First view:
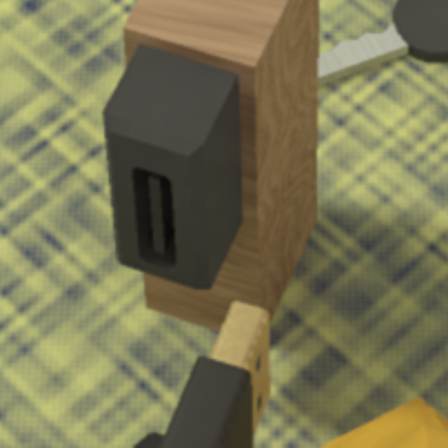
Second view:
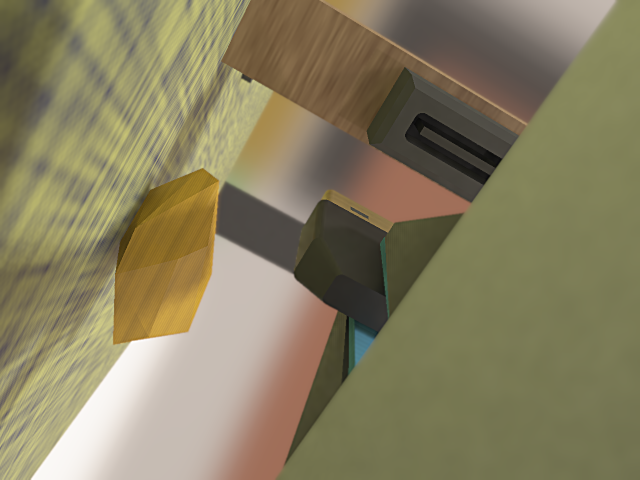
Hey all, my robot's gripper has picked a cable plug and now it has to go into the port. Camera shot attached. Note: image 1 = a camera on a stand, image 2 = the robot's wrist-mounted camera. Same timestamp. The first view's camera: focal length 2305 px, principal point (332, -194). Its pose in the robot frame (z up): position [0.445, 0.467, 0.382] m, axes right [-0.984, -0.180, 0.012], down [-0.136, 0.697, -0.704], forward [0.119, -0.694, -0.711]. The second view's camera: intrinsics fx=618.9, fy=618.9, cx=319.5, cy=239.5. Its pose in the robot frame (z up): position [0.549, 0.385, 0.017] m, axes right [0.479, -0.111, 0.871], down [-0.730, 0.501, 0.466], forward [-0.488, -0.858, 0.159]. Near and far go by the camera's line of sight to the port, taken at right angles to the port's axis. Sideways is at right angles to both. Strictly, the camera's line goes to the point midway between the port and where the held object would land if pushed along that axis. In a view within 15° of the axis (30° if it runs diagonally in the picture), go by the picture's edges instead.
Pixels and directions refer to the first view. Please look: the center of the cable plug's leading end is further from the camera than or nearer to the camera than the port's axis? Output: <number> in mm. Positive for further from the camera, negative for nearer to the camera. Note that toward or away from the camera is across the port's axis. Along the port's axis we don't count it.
+4.4

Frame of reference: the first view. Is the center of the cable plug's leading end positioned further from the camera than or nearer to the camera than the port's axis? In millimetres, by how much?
4.4 mm further

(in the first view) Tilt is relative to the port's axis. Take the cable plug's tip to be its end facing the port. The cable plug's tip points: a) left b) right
a

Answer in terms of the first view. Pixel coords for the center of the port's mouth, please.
(154, 220)

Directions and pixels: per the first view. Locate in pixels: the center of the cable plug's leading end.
(251, 348)

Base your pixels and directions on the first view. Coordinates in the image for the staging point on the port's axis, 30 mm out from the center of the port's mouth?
(80, 368)

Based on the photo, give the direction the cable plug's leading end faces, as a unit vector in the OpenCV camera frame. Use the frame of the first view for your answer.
[0.31, -0.67, 0.67]

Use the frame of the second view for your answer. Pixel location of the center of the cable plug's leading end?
(374, 228)

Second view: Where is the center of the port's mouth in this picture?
(462, 154)

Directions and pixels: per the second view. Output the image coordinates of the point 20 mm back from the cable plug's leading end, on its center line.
(378, 269)

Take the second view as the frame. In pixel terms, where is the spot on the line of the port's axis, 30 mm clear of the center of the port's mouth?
(494, 194)

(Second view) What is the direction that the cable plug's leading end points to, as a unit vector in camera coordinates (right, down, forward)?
[0.04, -0.40, 0.92]

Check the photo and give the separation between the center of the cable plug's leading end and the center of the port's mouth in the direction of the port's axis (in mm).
11.1

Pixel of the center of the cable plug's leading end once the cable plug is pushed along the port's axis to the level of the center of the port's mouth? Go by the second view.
(372, 211)

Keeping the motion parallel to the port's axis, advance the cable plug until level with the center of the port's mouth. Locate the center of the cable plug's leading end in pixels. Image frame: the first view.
(276, 294)

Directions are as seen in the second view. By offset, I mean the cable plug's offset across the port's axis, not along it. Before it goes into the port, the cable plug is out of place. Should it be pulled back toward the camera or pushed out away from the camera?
Pulled back

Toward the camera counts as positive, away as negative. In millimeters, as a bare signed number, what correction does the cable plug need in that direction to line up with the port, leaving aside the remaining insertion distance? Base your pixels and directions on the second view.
4.3

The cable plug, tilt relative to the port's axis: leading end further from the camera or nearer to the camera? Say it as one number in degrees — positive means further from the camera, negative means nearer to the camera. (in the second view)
-1.2
